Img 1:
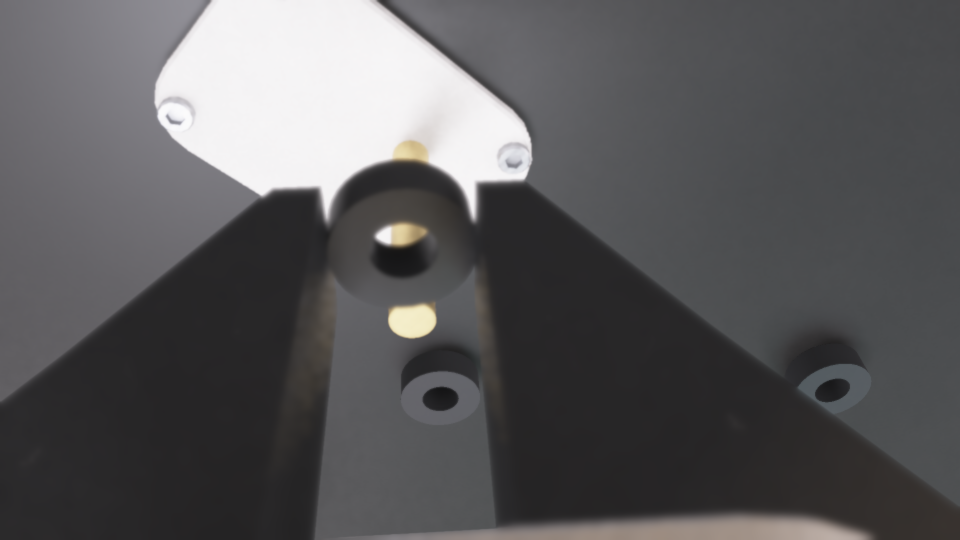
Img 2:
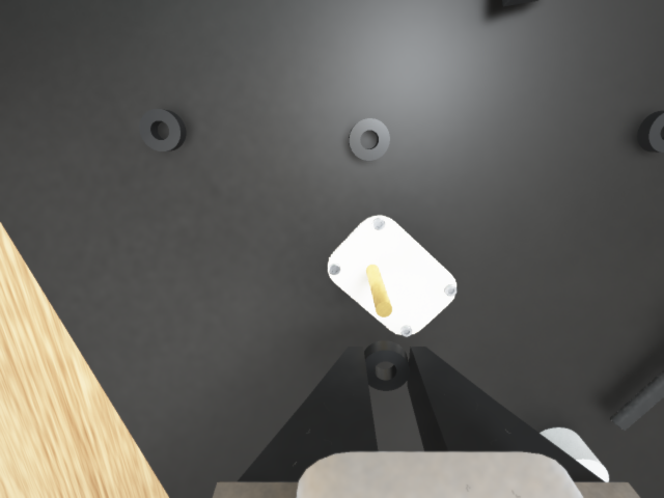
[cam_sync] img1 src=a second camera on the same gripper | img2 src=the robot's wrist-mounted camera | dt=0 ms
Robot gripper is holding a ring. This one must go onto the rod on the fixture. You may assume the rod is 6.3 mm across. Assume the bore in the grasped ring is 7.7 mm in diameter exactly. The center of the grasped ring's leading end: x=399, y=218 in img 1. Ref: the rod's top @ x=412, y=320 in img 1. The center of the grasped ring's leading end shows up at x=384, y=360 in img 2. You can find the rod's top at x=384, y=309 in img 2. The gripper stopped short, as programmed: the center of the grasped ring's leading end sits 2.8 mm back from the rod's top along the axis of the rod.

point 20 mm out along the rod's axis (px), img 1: x=413, y=438
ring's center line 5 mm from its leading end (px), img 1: x=403, y=244
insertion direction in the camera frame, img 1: [-0.07, -0.64, 0.77]
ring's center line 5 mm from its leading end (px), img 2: x=385, y=368
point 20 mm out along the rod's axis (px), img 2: x=392, y=338
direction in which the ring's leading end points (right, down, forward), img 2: [0.07, -0.30, 0.95]
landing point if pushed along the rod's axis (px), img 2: x=383, y=355
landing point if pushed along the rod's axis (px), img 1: x=400, y=204

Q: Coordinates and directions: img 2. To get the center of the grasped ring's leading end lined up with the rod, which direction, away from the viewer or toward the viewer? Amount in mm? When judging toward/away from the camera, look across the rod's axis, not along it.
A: 18.6 mm toward

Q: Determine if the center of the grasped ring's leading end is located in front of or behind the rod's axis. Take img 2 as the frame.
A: behind

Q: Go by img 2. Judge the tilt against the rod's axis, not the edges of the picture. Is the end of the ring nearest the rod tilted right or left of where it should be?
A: right

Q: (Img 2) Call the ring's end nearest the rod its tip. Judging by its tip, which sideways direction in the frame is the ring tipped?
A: Right
